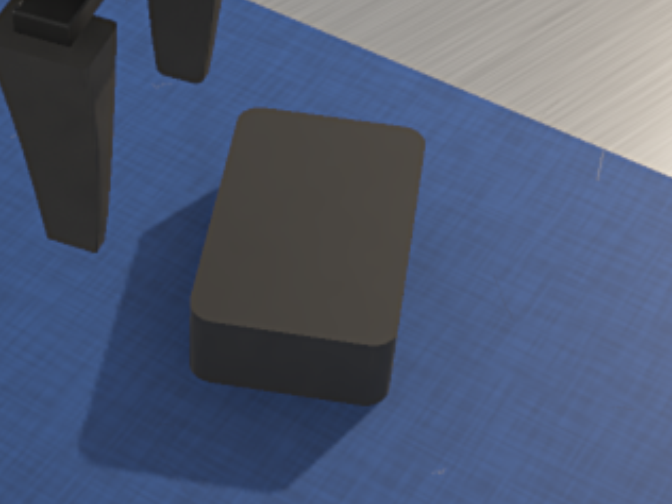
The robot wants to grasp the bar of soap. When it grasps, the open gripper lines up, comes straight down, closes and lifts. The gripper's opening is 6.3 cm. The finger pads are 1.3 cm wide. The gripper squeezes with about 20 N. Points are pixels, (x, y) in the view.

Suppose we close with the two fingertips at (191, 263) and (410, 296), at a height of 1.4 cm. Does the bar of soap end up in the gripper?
Yes
